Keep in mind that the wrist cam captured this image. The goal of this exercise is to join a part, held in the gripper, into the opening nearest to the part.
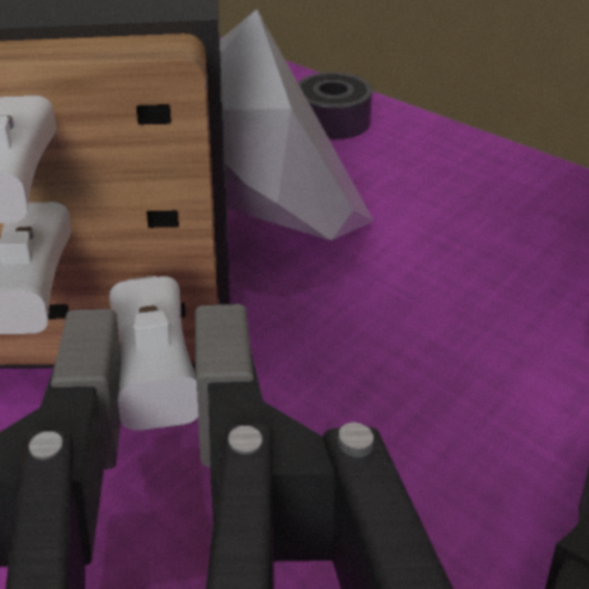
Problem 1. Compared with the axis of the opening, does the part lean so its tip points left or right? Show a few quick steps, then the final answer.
Tip at [142, 285]
30 mm back along its center line: [158, 390]
If it were straight, that would be at [128, 401]
The difference has a component of 28.3 px right
At about 5.79 px/mm, that's 28.3 / 5.79 = 4.9 mm
Its tail end leans asin(4.9 / 30) = 9° that way, so its tip points left
=> left
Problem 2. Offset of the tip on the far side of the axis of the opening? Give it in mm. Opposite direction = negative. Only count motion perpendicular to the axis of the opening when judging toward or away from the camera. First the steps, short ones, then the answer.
Tip at [142, 285], opening at [162, 219]
Gap along the axis ≈ 12.0 mm
Pushed straight in, it lands at [147, 248]
Its miss has a component of 30.8 px to the far side
Scale that way ≈ 3.69 px/mm
Offset = 30.8 / 3.69 = 8.3 mm
=> 8.3
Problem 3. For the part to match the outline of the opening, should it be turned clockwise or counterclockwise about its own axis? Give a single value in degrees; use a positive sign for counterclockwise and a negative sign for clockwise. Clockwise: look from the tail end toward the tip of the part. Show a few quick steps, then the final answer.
Across its tip, its midline runs from [128, 286] to [157, 283]
Matched to the opening, that would run from [128, 287] to [157, 283]
So it's rolled about 1° clockwise
=> 1
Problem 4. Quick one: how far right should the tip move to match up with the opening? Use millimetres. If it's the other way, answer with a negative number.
2.6
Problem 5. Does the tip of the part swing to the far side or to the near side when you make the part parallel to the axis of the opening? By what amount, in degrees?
near side, 6 degrees
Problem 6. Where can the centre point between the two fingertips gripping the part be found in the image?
[159, 350]
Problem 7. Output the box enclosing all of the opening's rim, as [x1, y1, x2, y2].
[145, 209, 179, 228]
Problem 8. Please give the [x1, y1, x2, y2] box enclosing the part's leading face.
[127, 275, 158, 294]
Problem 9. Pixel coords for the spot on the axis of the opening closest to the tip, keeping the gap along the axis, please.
[159, 254]
